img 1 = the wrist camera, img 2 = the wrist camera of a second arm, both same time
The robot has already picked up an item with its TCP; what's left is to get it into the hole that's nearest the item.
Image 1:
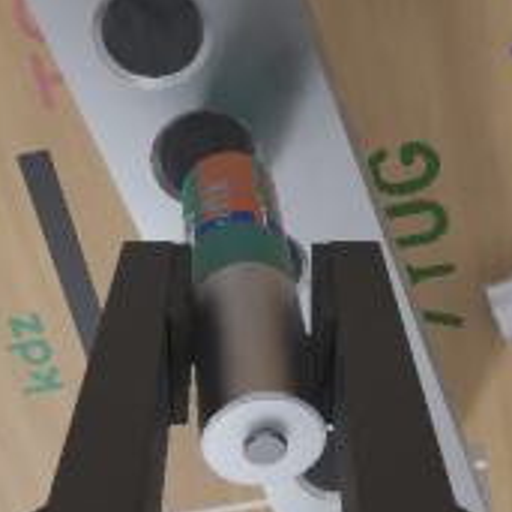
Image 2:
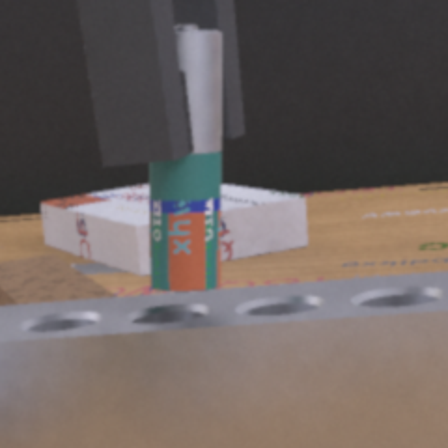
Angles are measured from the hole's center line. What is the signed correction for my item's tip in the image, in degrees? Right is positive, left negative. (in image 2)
5°

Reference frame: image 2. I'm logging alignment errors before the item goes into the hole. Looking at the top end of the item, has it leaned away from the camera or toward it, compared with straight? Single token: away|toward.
away

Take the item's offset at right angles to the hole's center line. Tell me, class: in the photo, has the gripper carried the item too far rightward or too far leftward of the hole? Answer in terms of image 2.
It has carried it too far rightward.

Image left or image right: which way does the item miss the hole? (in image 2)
Image right

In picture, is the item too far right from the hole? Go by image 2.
Yes

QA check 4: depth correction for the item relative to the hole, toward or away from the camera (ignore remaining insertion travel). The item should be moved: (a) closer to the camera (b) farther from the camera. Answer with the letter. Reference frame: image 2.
a

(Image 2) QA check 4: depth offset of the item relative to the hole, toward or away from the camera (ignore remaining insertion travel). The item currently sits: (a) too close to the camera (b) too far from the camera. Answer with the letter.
b
